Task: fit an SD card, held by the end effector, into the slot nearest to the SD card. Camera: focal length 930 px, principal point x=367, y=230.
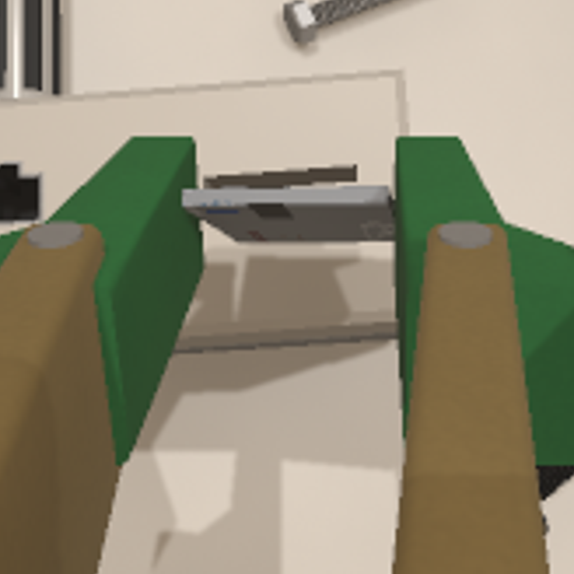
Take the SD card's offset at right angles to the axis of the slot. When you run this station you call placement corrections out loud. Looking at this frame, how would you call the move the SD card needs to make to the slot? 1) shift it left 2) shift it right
1

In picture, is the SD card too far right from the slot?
Yes

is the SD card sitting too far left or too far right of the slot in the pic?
too far right

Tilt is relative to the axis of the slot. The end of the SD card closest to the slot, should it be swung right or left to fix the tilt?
It should be swung left.

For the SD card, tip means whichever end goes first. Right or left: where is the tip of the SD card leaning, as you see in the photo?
right

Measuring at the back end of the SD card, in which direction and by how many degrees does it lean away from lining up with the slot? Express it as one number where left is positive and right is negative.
+3.3°

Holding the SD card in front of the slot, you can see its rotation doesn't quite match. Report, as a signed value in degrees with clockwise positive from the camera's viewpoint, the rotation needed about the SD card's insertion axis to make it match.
-4.3 degrees

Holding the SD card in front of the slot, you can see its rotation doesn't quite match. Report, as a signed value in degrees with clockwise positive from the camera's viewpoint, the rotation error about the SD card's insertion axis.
+4.3 degrees

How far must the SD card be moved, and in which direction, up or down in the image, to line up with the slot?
10.5 mm up

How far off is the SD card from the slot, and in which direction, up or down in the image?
10.5 mm down

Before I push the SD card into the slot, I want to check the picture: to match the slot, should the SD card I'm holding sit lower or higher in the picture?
higher
